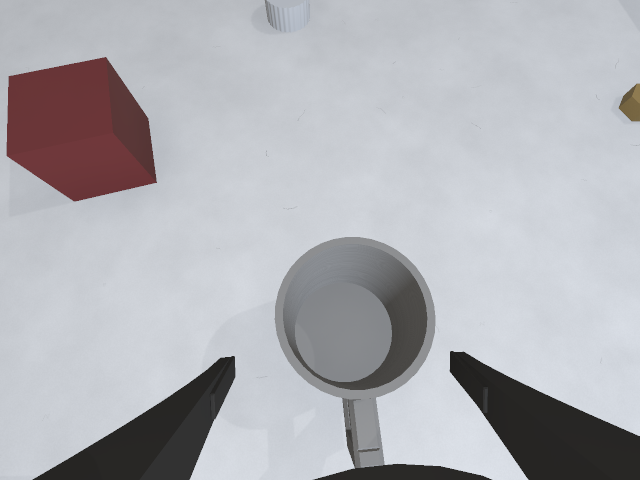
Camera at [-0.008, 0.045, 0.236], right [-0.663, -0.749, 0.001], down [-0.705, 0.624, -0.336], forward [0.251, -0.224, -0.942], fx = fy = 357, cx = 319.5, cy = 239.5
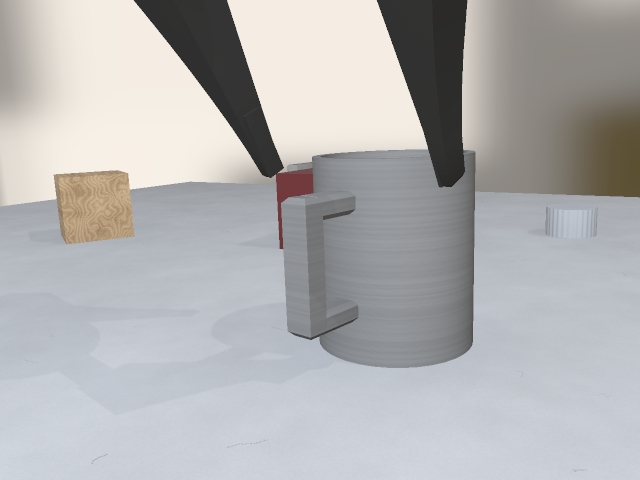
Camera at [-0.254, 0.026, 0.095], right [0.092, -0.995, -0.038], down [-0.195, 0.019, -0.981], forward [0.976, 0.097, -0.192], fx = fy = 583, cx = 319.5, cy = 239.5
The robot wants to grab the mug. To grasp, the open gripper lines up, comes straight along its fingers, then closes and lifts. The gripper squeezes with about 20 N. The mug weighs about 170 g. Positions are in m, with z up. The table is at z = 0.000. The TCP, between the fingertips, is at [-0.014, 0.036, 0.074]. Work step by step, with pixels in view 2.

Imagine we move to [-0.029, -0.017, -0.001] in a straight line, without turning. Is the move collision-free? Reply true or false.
Path of the gripper's tip: [350, 176] to [486, 364]
Height above the table: 0.074 m to -0.001 m
After 0.034 m, a finger hits the mug at [326, 226].
Answer: false
